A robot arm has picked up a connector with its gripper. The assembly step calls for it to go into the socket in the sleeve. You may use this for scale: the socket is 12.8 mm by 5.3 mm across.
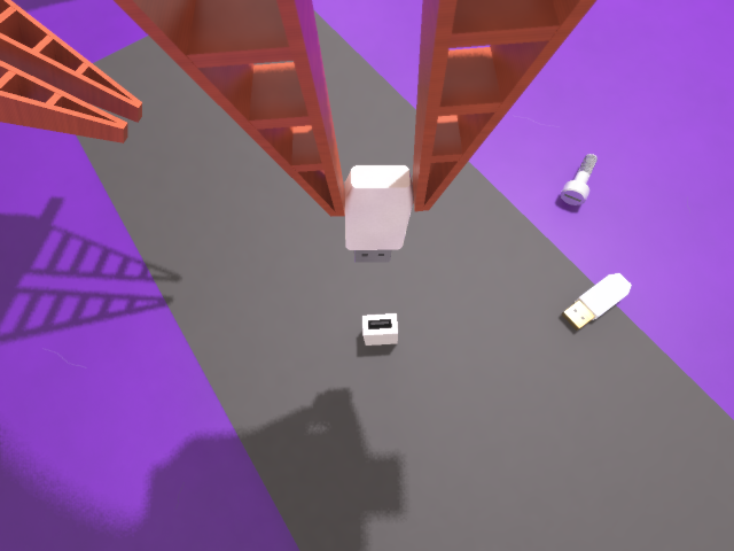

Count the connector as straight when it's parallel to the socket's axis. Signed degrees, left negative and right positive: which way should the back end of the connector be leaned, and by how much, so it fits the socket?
-6°
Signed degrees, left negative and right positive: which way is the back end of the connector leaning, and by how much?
+6°
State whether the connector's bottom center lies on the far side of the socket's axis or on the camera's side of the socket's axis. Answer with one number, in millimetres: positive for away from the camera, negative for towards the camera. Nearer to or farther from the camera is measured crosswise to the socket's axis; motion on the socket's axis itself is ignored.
-0.1
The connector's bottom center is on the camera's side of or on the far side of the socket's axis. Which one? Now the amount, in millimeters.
Camera's side, 0.1 mm
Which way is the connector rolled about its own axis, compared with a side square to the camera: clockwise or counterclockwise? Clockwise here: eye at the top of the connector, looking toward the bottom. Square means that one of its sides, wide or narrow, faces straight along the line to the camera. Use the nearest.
Counterclockwise
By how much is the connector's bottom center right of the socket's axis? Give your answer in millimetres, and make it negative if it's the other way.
-0.3
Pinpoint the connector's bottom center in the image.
(371, 256)
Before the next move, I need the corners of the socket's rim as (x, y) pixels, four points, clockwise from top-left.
(367, 320), (391, 318), (392, 328), (367, 329)
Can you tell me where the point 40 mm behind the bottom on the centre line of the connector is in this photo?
(379, 184)
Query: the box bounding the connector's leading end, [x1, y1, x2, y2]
[353, 250, 389, 262]
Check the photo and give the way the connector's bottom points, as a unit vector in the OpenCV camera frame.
[-0.04, 0.41, 0.91]
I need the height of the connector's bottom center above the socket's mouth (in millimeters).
84.3 mm
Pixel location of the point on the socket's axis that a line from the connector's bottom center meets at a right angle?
(372, 256)
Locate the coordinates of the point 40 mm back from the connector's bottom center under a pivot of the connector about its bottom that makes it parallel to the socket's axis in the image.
(364, 188)
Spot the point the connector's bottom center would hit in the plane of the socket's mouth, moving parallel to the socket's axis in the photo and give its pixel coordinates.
(379, 324)
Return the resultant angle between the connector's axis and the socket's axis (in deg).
6 degrees
